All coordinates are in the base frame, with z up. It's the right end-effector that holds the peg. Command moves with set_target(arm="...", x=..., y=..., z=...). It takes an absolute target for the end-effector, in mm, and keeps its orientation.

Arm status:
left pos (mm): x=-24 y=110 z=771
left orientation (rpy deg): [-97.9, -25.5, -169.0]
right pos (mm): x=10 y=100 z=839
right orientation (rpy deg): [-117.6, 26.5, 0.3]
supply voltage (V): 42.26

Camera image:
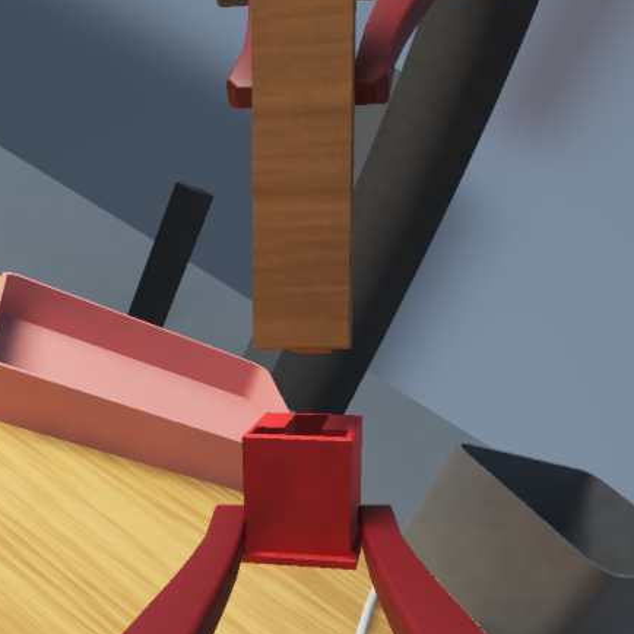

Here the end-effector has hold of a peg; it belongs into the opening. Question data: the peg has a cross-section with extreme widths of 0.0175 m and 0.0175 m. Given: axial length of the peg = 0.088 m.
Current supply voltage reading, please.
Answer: 42.26 V

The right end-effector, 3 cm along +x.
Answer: set_target(arm="right", x=40, y=100, z=839)
